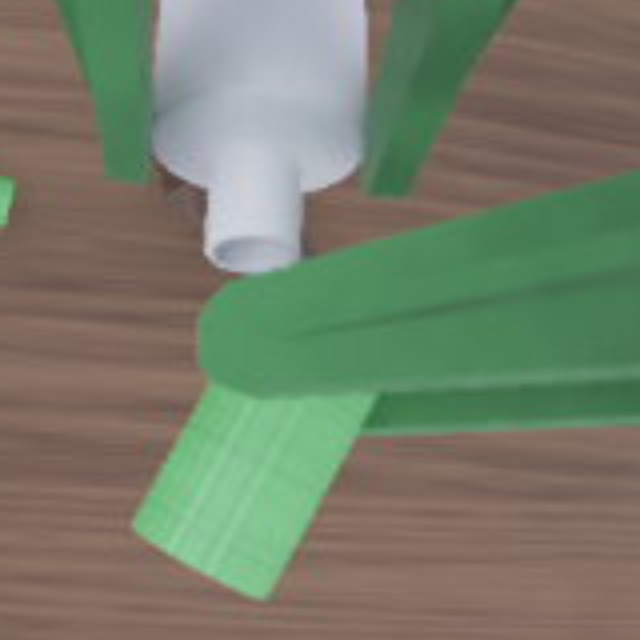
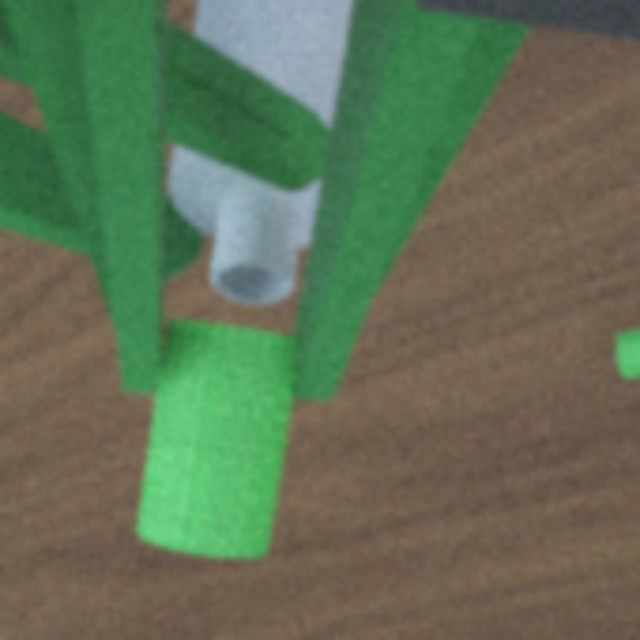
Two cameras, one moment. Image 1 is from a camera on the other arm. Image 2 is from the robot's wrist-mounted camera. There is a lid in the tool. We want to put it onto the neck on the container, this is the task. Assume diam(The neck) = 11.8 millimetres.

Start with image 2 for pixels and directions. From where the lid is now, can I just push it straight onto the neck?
No. Swing the lid's rear end 2° right and 30° closer to the camera, pivoting on its leading end. Move the lid 1.6 mm right and 10.4 mm farther from the camera. Then guide it straight on.
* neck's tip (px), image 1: (252, 255)
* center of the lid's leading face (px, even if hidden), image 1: (319, 341)
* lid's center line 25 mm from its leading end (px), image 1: (214, 533)
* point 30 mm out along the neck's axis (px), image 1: (241, 491)
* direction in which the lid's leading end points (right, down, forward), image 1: [0.48, -0.87, 0.03]
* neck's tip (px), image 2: (252, 283)
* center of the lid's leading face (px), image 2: (235, 327)
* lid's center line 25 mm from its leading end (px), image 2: (206, 513)
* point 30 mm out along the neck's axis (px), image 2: (230, 473)
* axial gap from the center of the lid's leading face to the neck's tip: 13.6 mm
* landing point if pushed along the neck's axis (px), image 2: (245, 241)
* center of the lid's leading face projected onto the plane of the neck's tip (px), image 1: (321, 234)
